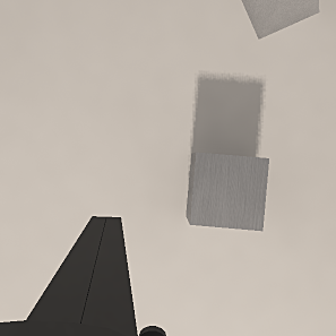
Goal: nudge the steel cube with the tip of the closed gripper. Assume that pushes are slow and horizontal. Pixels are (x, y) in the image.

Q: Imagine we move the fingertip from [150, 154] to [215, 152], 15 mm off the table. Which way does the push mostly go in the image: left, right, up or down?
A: right

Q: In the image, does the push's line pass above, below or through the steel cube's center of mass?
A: Above it

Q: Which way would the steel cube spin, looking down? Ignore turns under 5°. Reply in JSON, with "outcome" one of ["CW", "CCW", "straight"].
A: {"outcome": "CW"}
